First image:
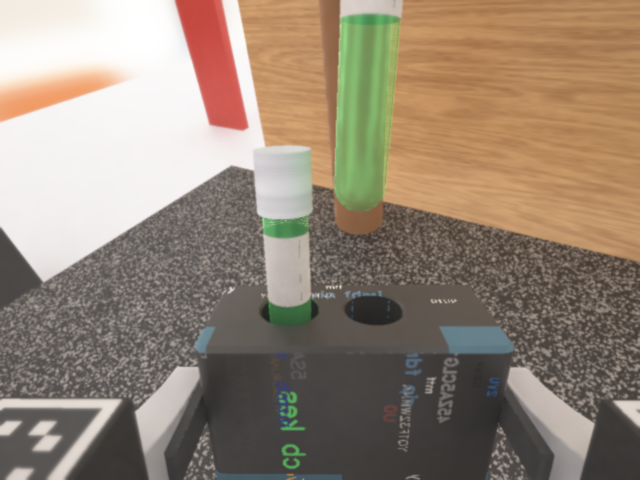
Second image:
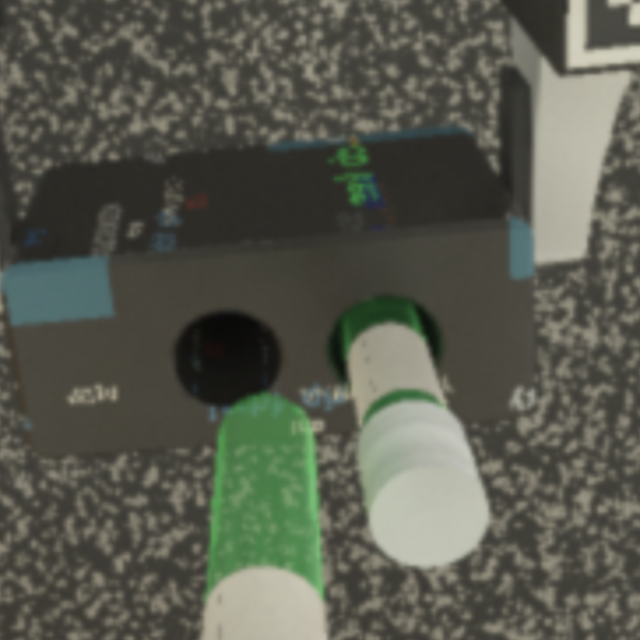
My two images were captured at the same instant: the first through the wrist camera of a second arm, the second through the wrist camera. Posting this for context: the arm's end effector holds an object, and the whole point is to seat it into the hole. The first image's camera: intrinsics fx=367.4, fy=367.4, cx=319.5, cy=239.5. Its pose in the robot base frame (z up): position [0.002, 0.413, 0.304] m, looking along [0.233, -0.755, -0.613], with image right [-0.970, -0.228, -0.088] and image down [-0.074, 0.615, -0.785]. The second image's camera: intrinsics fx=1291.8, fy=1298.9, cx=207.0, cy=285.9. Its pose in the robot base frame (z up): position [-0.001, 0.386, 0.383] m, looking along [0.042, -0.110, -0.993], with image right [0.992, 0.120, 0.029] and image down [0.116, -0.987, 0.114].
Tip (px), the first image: [358, 210]
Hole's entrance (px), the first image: [373, 307]
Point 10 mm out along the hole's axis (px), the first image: [375, 262]
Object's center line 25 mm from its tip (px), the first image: [368, 41]
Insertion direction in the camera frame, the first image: [0.02, 0.93, 0.36]
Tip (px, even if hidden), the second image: [266, 419]
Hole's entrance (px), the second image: [227, 362]
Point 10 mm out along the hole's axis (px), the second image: [227, 408]
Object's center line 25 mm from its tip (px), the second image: [264, 593]
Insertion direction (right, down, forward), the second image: [0.01, -0.40, 0.91]
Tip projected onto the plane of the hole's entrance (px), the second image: [259, 314]
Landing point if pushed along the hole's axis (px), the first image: [355, 322]
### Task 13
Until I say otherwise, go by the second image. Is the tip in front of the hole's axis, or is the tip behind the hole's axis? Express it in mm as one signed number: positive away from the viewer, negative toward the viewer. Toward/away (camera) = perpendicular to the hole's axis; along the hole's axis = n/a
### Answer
-5.4
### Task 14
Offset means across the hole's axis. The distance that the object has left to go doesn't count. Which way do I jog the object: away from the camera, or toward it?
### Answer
away
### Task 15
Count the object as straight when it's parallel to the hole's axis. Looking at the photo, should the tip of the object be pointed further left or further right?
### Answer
It should be pointed further left.
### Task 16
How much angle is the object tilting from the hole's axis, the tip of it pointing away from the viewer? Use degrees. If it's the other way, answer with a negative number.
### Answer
0
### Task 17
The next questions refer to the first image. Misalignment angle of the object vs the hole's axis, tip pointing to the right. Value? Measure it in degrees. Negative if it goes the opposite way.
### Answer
-2
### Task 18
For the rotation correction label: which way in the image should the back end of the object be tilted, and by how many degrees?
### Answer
Left, 2°
